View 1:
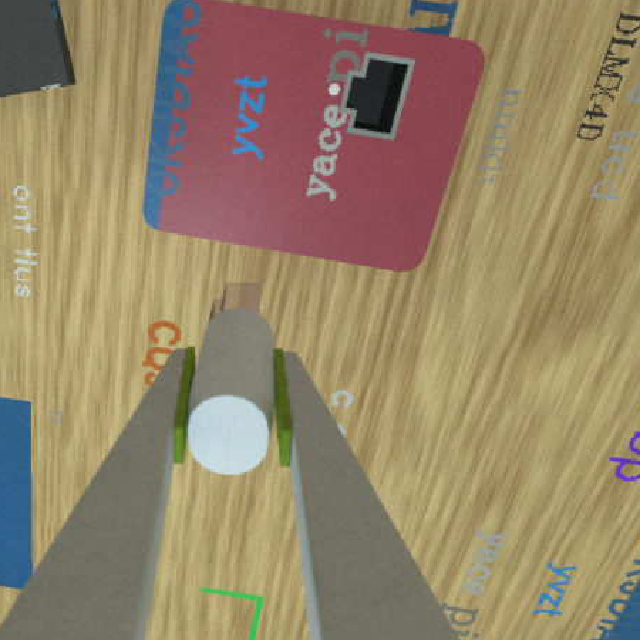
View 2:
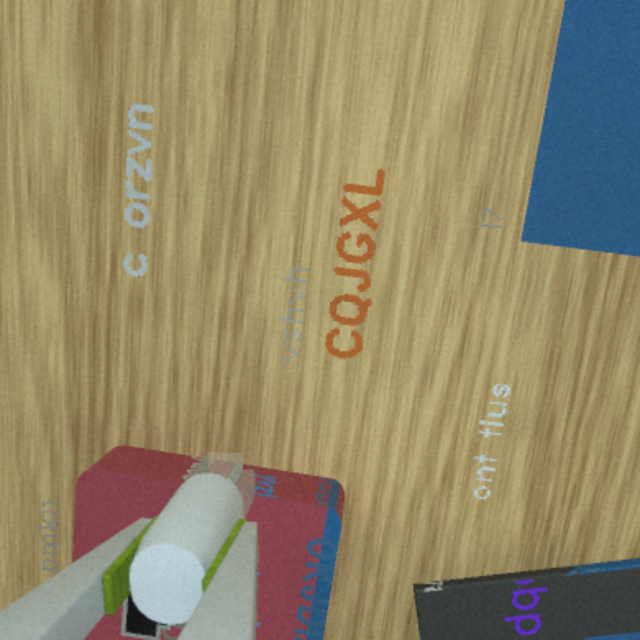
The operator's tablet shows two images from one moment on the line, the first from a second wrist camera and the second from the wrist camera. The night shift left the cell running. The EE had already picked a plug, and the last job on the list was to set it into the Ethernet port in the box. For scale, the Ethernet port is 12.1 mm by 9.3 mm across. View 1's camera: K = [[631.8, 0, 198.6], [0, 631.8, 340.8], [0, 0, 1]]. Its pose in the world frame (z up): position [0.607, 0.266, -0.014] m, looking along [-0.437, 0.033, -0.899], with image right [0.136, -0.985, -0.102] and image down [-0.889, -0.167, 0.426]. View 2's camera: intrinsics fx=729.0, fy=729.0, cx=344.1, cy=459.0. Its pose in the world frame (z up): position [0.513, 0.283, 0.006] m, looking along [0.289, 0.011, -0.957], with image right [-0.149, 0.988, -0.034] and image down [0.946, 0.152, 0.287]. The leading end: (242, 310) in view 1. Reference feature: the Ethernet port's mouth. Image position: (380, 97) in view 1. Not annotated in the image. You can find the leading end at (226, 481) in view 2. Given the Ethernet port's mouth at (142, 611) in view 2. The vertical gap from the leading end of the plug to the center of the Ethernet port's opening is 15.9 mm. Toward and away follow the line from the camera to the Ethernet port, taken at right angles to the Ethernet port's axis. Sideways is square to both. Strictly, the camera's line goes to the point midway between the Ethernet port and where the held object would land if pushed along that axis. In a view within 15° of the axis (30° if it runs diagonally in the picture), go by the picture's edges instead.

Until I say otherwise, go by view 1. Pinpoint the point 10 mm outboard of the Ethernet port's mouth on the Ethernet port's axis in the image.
(389, 101)

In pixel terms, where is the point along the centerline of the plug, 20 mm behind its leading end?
(237, 357)

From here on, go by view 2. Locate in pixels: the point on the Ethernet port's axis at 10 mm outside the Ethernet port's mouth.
(128, 633)

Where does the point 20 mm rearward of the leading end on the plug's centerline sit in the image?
(204, 520)

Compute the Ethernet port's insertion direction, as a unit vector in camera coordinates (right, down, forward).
[0.03, -0.29, 0.96]

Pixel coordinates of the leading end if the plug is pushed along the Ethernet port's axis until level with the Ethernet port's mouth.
(240, 457)

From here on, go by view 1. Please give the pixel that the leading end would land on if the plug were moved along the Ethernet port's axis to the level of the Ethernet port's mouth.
(245, 282)

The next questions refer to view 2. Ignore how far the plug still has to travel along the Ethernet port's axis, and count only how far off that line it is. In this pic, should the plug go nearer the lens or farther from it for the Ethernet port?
Farther

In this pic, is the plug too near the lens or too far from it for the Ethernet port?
Too near

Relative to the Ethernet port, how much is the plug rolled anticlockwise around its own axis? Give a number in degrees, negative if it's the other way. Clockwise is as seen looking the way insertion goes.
8

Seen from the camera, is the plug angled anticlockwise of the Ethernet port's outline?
Yes
